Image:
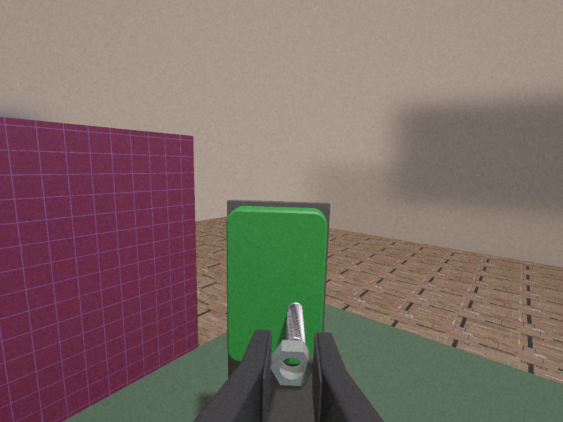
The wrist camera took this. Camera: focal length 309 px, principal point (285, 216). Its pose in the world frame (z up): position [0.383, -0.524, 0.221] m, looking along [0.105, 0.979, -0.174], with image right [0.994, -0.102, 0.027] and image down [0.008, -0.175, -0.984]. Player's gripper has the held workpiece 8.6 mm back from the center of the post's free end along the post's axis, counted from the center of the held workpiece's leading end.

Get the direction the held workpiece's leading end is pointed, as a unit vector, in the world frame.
[0.14, 0.99, 0.00]

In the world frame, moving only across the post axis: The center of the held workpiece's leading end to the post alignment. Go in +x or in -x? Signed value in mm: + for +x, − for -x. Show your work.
Move right ≈ 1.1 mm, along [0.99, -0.14, 0.02]
Move away from the camera ≈ 1.7 mm, along [0.02, 0.00, -1.00]
x: 1.1 × 0.99 + 1.7 × 0.02 = 1.1 mm
So: 1.1

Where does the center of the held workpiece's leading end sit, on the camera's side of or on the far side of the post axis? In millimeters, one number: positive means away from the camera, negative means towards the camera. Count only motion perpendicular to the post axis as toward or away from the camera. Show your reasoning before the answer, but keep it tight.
Leading end at (292, 356), post at (295, 346)
Gap along the axis ≈ 8.6 mm
Pushed straight on, it lands at (292, 342)
Its miss has a component of 4.1 px towards the camera
Scale that way ≈ 2.36 px/mm
Offset = 4.1 / 2.36 = 1.7 mm
So: -1.7

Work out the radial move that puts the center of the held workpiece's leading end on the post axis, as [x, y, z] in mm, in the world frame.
[1.1, -0.2, -1.7]

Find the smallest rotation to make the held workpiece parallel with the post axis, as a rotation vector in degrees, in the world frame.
[0, 0, 0]

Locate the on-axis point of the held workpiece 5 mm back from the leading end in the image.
(292, 365)

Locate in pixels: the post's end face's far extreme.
(295, 355)

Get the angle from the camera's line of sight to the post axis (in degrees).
33

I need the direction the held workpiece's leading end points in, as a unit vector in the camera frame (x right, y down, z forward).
[0.04, -0.17, 0.98]

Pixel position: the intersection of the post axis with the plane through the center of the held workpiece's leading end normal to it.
(295, 360)

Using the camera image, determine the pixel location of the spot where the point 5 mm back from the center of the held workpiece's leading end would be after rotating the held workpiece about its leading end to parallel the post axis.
(292, 365)
